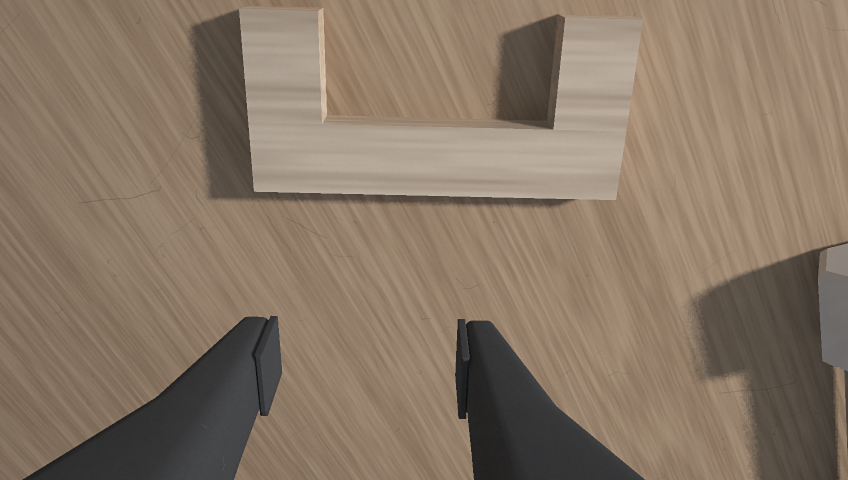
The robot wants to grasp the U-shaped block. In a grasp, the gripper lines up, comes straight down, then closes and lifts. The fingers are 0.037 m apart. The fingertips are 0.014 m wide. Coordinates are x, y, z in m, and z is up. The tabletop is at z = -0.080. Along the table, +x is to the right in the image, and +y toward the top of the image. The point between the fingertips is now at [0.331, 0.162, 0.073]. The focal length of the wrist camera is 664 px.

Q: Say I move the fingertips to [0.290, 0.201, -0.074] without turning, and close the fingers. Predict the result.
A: It's held firmly, and lifts cleanly.

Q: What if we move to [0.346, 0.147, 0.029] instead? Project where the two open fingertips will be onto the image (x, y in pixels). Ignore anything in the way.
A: [371, 304] and [503, 306]

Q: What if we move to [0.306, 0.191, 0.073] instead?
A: [139, 216] and [331, 220]

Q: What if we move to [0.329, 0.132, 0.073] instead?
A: [283, 457] and [444, 459]
